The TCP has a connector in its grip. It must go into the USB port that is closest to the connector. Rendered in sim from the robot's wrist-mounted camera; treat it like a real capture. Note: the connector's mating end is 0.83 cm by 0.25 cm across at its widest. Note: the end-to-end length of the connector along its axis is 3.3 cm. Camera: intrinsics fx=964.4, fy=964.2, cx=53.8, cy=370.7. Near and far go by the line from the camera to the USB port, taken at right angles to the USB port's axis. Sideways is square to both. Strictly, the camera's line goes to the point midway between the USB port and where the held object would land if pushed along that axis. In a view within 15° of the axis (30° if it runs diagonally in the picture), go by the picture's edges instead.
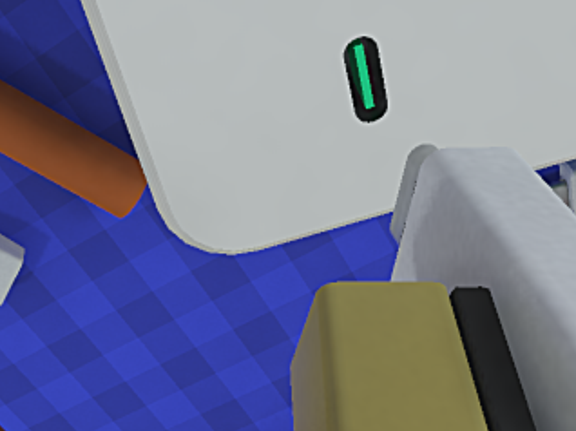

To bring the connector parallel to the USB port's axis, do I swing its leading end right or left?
Right

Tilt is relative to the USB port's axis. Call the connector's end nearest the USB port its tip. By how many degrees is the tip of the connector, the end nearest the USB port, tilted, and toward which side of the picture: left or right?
5° to the left

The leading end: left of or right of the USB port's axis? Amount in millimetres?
Left, 0.4 mm

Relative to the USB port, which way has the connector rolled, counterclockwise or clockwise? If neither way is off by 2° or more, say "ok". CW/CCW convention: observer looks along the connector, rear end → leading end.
Clockwise

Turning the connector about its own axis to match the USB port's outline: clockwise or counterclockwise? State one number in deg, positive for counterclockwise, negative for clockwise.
21

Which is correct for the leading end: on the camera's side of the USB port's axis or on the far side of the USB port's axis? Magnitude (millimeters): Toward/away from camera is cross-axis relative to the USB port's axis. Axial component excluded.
Camera's side, 0.5 mm

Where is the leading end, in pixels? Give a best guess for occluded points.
[412, 191]

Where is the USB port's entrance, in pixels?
[366, 80]

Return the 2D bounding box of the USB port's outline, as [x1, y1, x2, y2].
[343, 36, 387, 122]

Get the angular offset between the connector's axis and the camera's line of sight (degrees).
36°

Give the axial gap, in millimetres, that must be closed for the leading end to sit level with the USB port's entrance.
20.8 mm

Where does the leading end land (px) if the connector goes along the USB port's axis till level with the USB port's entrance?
[359, 78]
